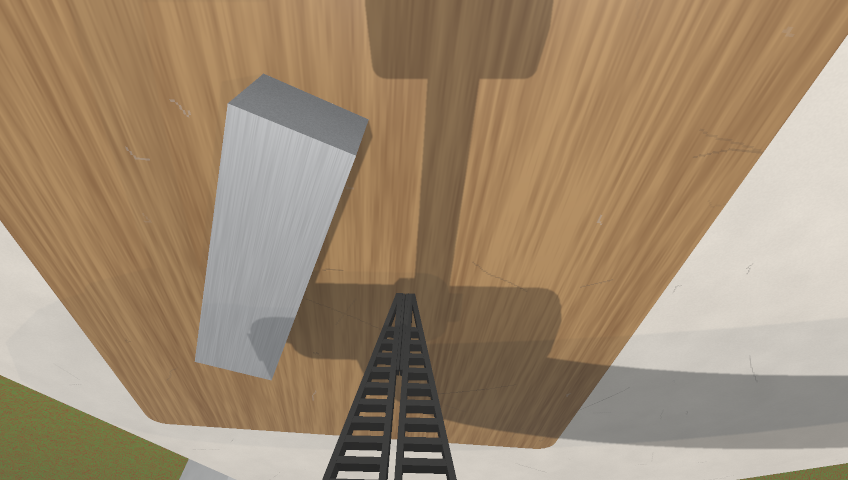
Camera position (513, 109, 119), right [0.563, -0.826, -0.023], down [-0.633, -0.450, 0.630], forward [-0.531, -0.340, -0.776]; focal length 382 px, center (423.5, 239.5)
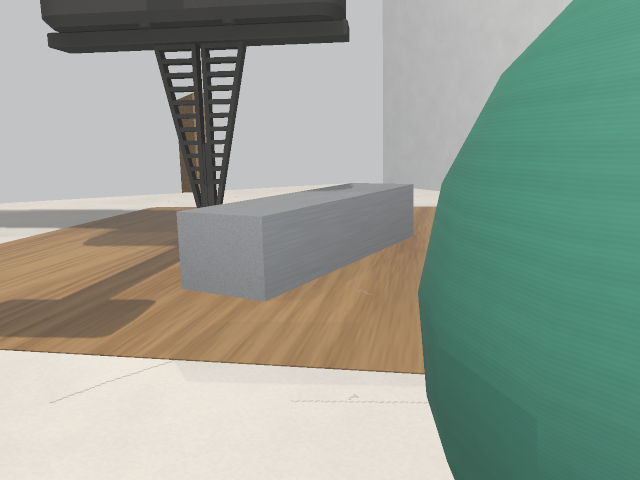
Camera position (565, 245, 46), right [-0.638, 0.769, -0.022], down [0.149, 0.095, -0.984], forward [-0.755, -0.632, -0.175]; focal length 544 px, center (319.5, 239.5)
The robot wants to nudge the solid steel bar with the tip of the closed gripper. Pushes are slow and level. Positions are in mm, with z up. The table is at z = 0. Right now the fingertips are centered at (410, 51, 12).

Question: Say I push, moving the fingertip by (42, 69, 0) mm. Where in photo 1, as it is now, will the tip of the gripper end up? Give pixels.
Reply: (283, 120)

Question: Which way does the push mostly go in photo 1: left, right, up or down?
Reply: up

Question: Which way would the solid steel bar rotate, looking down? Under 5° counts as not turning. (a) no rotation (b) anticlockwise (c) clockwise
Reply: b
